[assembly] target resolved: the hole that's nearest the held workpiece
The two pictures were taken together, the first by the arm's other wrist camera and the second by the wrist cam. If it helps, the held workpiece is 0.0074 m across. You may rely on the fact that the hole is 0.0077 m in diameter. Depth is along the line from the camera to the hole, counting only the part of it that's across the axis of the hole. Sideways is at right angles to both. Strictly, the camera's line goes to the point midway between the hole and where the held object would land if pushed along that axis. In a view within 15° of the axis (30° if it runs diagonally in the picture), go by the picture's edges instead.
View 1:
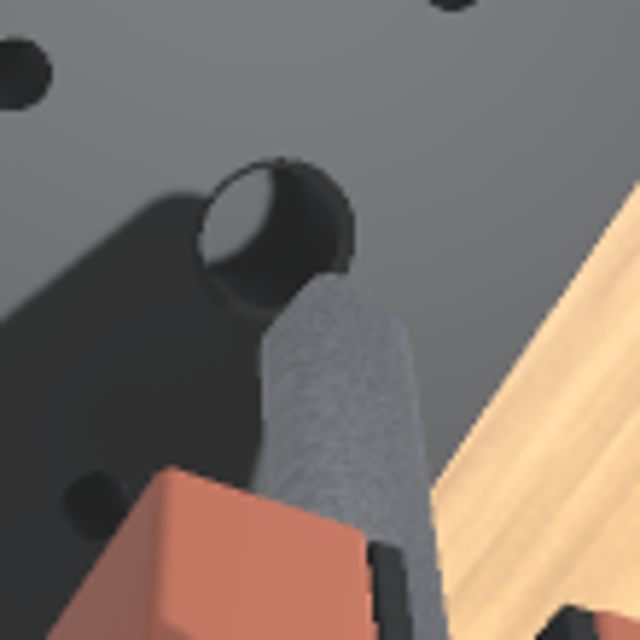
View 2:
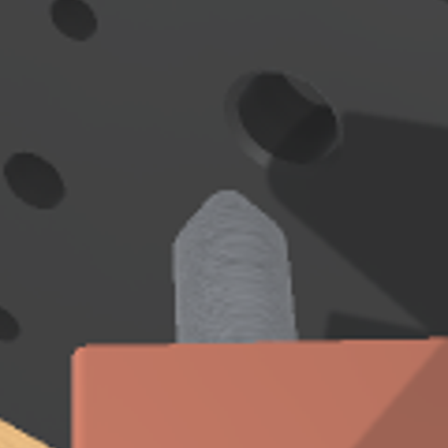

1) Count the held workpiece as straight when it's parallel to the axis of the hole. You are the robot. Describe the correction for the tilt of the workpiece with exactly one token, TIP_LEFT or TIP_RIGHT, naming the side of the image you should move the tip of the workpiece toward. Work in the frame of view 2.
TIP_RIGHT
